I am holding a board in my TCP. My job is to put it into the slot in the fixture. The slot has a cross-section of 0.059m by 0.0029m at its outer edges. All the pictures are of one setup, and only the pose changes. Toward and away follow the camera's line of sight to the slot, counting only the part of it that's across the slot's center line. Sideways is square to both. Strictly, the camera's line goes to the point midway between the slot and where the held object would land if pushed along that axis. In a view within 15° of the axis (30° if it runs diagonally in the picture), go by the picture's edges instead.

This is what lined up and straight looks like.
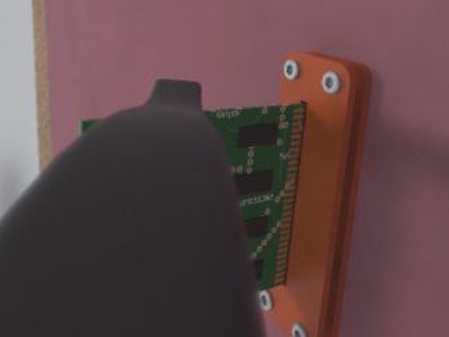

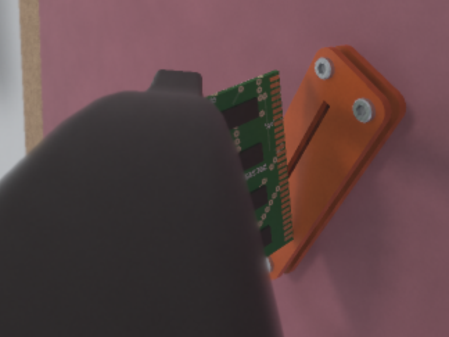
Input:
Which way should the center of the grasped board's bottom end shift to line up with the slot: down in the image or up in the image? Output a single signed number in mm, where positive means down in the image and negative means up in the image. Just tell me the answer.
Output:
3
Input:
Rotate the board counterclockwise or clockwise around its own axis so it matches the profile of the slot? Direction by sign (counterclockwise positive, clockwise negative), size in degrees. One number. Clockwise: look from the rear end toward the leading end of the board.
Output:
-29
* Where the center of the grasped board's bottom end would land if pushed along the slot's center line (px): [297, 155]
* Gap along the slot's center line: 5 mm
